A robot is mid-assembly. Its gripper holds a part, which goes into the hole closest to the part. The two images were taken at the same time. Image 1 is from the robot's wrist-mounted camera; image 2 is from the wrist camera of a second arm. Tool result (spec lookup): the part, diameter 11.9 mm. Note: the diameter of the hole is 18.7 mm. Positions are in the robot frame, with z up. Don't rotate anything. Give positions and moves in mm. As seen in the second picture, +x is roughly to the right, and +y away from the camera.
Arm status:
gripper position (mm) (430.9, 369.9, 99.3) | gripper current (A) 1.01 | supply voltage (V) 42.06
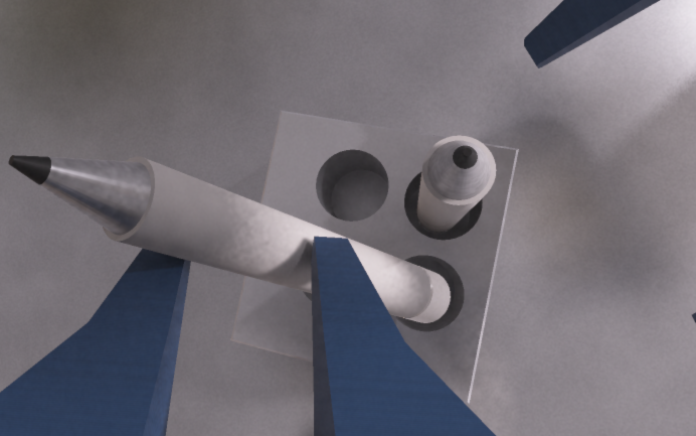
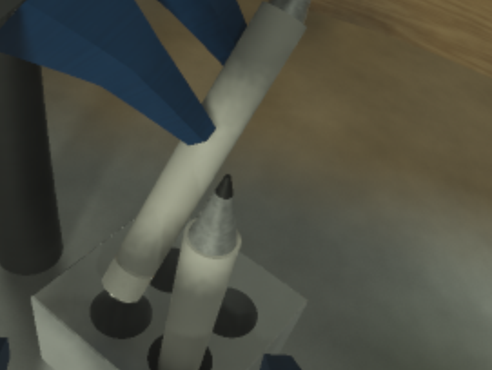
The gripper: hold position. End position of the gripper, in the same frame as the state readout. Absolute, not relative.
(430.9, 369.9, 99.3)
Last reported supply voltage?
42.06 V
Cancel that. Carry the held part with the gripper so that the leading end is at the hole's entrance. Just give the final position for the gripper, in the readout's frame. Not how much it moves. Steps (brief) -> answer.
Now at (430.9, 369.9, 99.3)
Move by (0.8, 0.2, -10.7)
x: 430.9 + 0.8 = 431.7
y: 369.9 + 0.2 = 370.1
z: 99.3 - 10.7 = 88.6
Answer: (431.7, 370.1, 88.6)
